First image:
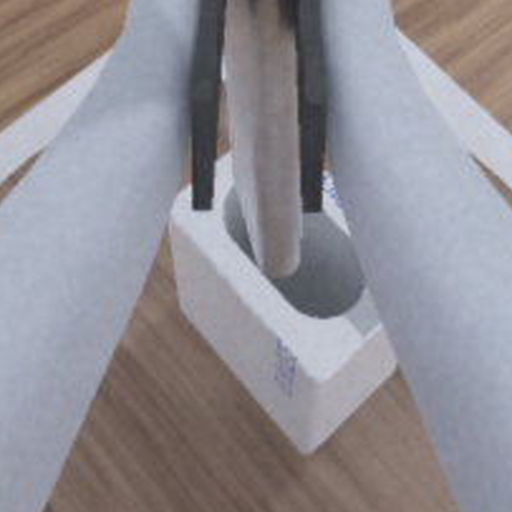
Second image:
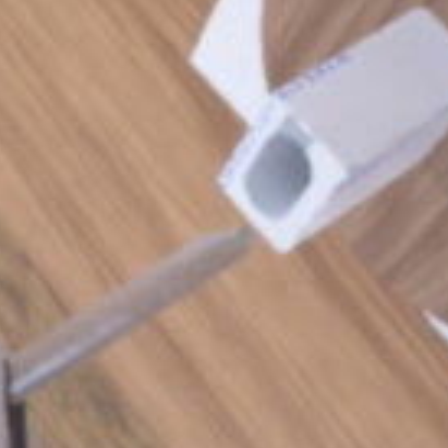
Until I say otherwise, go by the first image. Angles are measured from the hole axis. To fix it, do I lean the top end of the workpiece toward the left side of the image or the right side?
Right side

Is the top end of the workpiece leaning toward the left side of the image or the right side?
Left side

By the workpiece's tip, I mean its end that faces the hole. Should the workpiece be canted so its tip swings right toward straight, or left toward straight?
Left

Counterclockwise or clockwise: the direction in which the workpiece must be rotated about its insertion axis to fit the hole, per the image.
counterclockwise

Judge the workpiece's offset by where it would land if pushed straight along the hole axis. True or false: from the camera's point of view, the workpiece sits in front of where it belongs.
True

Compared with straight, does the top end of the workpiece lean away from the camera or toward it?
away

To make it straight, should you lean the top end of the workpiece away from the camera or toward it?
toward

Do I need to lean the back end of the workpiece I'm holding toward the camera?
Yes.

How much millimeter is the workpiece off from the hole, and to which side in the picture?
3.7 mm to the left
